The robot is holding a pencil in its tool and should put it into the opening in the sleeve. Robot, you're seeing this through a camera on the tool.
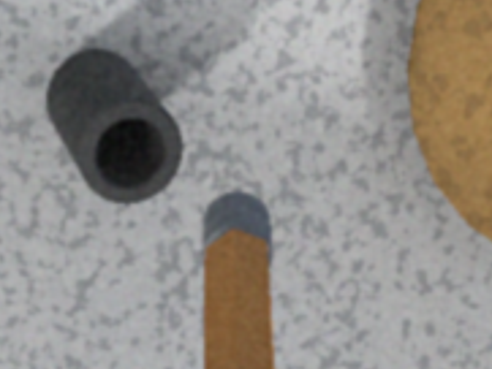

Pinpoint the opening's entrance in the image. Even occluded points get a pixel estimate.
(131, 153)
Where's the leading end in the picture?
(236, 219)
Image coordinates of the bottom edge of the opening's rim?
(129, 187)
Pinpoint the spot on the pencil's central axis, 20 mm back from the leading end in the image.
(238, 300)
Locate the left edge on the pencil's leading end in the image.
(211, 218)
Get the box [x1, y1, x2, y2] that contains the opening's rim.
[96, 118, 165, 187]
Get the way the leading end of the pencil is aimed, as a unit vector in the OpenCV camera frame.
[0.11, -0.58, 0.81]
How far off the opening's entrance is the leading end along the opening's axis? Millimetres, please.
32 mm
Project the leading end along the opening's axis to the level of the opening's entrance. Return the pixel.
(176, 140)
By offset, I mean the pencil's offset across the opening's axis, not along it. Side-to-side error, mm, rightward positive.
6 mm
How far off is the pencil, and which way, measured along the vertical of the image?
1 mm toward the top
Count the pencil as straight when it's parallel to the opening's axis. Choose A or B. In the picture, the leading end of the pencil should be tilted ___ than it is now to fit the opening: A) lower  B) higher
A
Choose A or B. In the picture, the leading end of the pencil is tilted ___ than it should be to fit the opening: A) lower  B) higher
B
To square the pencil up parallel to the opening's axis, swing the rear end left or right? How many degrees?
right, 12 degrees
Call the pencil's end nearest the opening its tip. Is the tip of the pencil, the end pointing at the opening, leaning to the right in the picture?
Yes
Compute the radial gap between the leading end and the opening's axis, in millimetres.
6 mm
